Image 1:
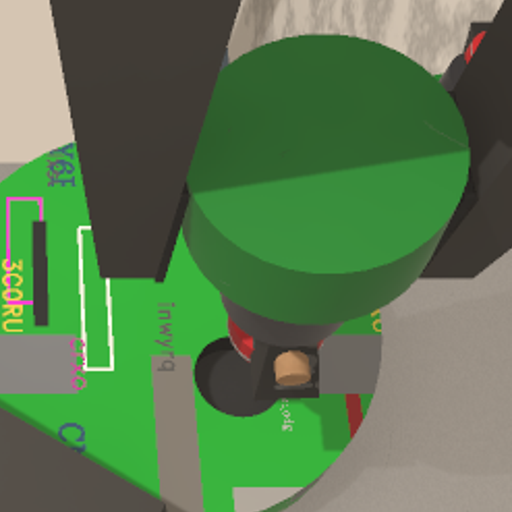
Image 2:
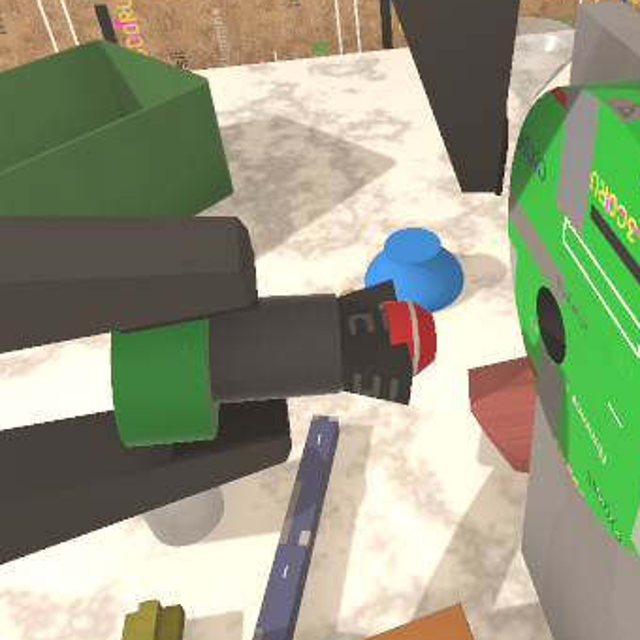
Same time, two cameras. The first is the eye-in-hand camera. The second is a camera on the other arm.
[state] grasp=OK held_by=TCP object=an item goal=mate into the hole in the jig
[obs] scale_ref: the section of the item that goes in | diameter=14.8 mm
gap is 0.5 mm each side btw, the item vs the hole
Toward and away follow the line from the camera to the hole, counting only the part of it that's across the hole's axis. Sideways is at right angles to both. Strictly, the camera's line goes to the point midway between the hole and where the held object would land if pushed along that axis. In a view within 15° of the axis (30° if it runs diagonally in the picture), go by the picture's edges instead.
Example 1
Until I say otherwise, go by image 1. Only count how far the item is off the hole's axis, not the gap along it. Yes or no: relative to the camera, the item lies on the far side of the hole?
No
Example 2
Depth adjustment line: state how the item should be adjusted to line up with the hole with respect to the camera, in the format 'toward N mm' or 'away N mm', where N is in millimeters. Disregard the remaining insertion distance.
away 3 mm
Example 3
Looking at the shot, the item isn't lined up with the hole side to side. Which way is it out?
Right
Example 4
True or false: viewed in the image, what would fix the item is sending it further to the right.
False
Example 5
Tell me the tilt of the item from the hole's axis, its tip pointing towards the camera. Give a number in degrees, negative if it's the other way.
-6
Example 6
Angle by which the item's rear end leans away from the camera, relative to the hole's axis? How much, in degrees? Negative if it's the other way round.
-6
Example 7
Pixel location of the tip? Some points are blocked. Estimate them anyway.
[273, 335]
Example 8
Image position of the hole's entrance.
[238, 375]
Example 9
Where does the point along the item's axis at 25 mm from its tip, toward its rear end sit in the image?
[292, 265]
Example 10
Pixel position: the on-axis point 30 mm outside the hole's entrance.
[279, 297]
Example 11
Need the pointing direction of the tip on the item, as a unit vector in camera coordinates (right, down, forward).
[0.13, 0.36, 0.92]
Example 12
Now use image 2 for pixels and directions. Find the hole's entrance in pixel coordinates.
[550, 325]
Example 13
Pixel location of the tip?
[431, 337]
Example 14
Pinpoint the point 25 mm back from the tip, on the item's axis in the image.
[301, 345]
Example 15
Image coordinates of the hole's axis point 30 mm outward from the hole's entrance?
[403, 354]
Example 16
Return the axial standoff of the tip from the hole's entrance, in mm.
24
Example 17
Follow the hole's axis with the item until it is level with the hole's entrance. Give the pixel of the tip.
[544, 314]
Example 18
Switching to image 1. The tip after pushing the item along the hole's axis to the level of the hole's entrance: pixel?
[242, 393]
